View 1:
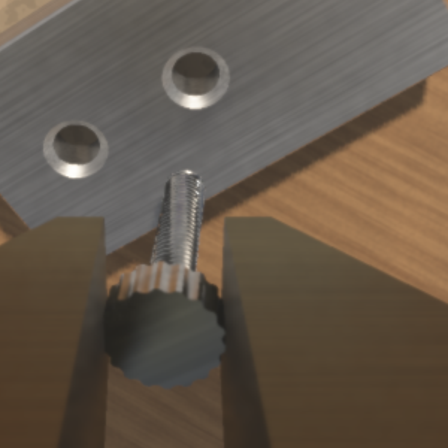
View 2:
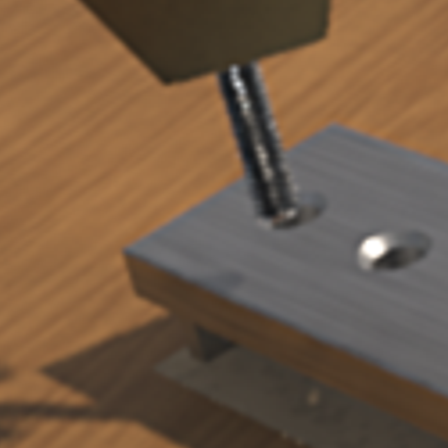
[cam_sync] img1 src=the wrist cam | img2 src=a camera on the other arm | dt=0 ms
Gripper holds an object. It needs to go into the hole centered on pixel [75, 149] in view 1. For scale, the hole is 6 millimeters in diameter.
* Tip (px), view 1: [185, 187]
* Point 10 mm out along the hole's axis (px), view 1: [68, 190]
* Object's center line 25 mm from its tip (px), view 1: [164, 324]
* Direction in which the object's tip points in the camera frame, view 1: [0.10, -0.43, 0.90]
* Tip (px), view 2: [278, 211]
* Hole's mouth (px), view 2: [292, 210]
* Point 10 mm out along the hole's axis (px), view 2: [271, 133]
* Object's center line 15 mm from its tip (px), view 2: [241, 85]
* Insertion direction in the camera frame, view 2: [0.25, 0.86, 0.45]
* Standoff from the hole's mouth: 7.5 mm
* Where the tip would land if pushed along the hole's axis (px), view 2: [295, 270]
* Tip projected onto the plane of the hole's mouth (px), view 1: [184, 156]
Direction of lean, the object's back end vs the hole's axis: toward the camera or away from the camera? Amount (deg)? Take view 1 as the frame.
Away, 1 degree
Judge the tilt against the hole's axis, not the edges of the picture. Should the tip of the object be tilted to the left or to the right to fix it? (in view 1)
The tip should be tilted to the left.
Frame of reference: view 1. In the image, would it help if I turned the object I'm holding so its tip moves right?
No
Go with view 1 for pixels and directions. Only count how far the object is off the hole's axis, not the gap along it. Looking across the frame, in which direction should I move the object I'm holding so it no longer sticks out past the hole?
To the left.
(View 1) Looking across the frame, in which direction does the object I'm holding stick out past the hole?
To the right.
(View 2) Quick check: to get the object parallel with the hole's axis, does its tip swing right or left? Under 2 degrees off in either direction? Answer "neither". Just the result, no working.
neither
